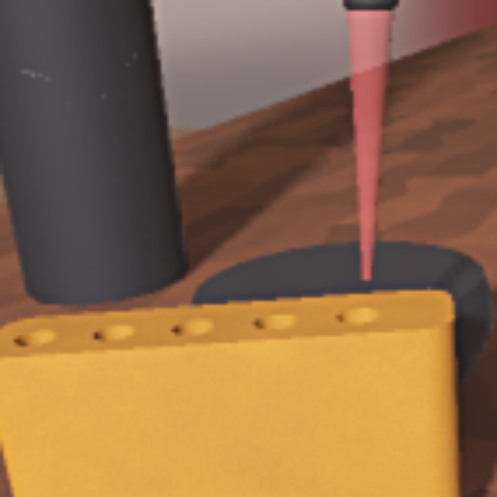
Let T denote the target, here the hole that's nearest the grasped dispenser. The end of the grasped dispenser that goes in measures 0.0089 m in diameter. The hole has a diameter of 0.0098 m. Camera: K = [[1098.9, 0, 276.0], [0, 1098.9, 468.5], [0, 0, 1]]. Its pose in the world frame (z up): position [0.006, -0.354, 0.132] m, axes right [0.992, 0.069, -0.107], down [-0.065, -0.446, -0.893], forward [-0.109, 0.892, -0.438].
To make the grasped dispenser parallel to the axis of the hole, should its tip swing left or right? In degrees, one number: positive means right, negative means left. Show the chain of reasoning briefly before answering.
Tip at [367, 279]
50 mm back along its center line: [370, 32]
If it were straight, that would be at [349, 33]
The difference has a component of 21.7 px right
At about 5.1 px/mm, that's 21.7 / 5.1 = 4.3 mm
Its back end leans asin(4.3 / 50) = 5° that way, so its tip points left
Answer: +5

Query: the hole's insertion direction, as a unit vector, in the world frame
[0.00, 0.00, -1.00]

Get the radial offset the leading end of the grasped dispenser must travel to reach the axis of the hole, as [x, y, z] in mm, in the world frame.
[-2.2, -4.3, 0.0]

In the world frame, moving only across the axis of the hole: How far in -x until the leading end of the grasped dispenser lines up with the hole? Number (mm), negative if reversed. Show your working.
Move right ≈ -2.3 mm, along [1.00, 0.02, 0.00]
Move away from the camera ≈ -4.2 mm, along [-0.02, 1.00, 0.00]
x: -2.3 × 1.0 + -4.2 × -0.02 = -2.2 mm
Answer: +2.2

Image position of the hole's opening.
[359, 315]

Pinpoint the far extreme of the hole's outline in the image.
[358, 308]

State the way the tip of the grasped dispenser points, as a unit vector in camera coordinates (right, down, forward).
[0.02, 0.90, 0.43]

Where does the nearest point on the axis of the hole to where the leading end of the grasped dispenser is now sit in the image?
[356, 286]

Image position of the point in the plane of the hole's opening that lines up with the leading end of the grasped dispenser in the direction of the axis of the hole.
[369, 308]

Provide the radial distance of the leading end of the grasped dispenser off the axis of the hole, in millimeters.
4.8 mm
